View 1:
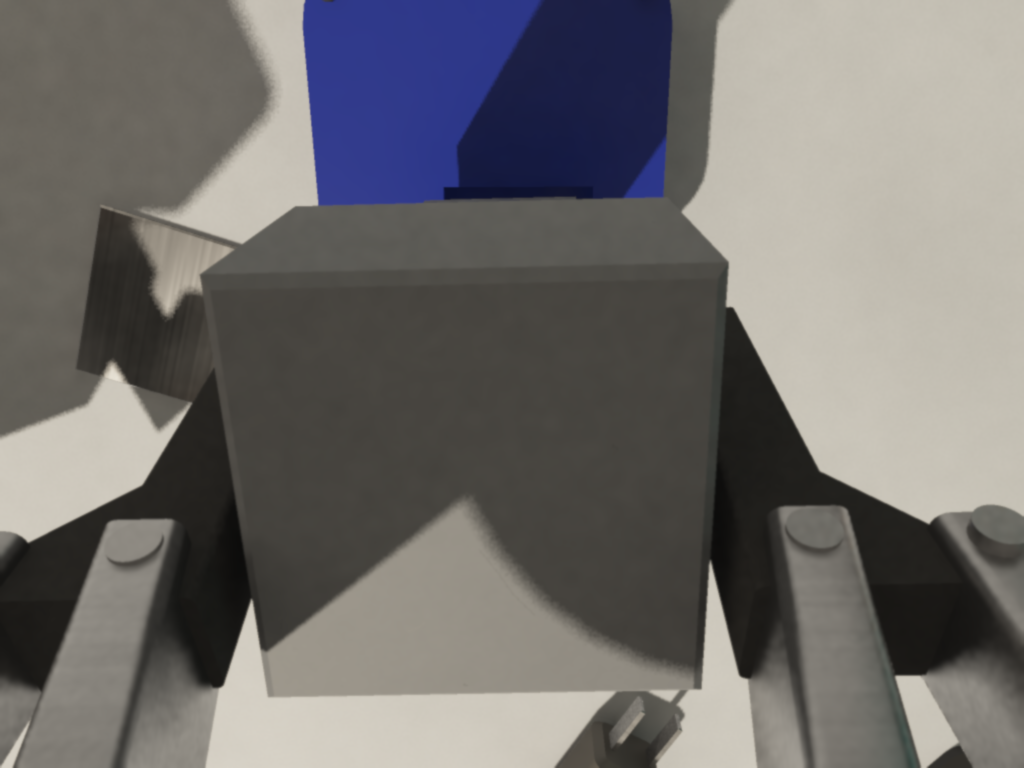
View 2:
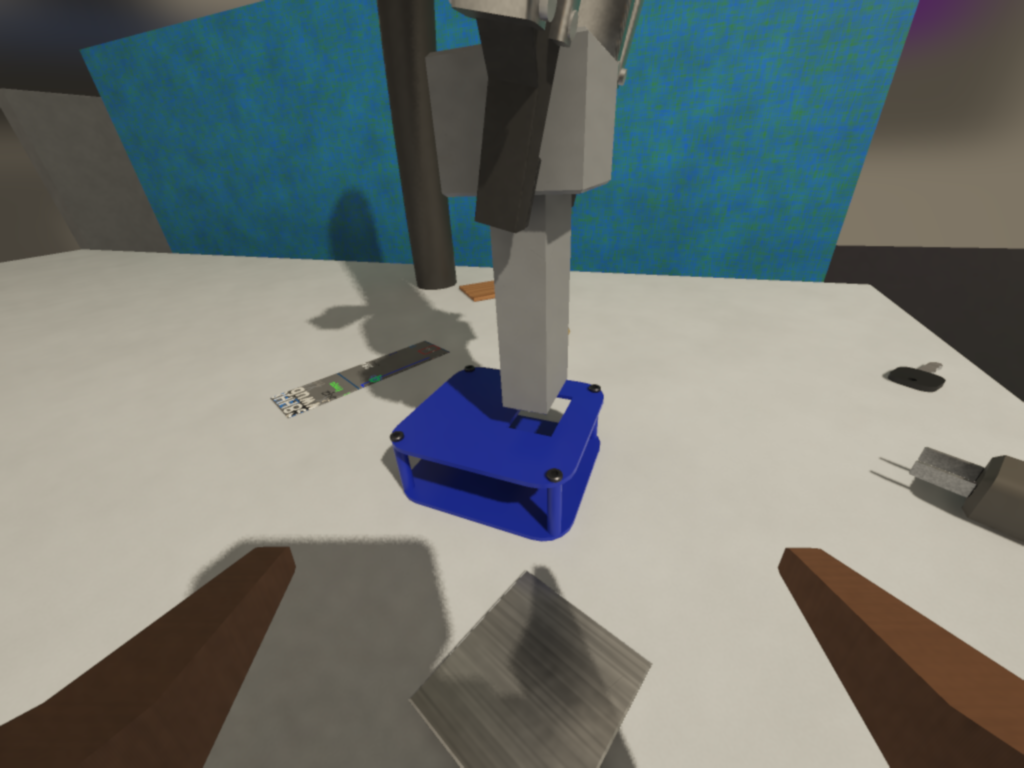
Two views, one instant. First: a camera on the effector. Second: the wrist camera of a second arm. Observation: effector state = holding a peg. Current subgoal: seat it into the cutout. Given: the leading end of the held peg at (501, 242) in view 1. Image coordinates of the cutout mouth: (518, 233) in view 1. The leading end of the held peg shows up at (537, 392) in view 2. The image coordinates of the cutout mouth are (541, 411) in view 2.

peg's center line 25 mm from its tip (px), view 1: (498, 273)
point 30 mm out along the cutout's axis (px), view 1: (517, 267)
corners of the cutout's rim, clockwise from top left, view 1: (443, 187), (593, 186), (590, 277), (446, 277)
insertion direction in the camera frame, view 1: [0.00, -0.36, 0.93]
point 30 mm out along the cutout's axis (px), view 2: (540, 346)
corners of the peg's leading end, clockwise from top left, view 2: (529, 374), (565, 379), (545, 414), (505, 407)
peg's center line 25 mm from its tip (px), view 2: (535, 334)
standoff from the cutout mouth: 11.0 mm
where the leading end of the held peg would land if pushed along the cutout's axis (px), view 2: (537, 415)
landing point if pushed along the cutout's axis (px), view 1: (502, 231)

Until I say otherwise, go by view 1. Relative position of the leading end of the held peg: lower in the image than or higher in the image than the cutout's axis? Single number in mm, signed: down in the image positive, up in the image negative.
-0.4

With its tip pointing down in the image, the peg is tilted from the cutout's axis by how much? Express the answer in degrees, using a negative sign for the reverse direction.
0.0

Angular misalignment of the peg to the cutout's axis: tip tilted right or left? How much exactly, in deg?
0.0°

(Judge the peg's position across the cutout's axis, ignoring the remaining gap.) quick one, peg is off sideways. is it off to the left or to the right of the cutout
to the left

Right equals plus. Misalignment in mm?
-3.3 mm
